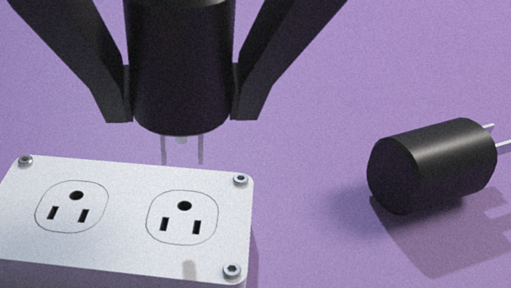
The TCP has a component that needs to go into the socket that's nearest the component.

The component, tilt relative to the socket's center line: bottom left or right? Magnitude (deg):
0.0°
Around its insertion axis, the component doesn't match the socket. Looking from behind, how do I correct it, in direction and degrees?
Clockwise by 9.2°
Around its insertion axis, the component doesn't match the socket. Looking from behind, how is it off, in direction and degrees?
Counter-clockwise by 9.2°
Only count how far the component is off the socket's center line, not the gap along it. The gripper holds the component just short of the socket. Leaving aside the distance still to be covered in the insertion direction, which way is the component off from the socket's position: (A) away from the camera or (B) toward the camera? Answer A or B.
A
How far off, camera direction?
2.2 mm too far from the camera.
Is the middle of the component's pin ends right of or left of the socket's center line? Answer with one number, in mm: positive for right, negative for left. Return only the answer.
0.4
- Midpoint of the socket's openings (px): (182, 216)
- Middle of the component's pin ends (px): (182, 151)
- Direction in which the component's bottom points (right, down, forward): [0.02, 0.74, 0.67]
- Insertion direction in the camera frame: [0.02, 0.74, 0.67]
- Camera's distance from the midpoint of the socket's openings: 19.8 cm
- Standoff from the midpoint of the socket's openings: 30.8 mm
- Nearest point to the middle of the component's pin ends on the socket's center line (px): (181, 155)
